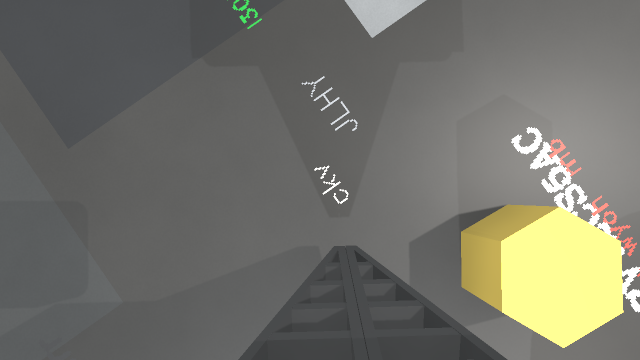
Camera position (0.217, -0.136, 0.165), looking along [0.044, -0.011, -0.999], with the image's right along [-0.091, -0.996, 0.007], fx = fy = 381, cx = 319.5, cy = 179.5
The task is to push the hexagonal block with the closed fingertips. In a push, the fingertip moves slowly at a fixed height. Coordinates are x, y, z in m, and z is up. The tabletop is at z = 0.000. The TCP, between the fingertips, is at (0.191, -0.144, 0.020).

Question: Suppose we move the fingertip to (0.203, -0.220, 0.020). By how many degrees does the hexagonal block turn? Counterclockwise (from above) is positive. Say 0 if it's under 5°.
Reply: -33

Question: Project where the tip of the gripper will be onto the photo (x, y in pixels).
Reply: (540, 214)

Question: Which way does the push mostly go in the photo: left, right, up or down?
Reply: right
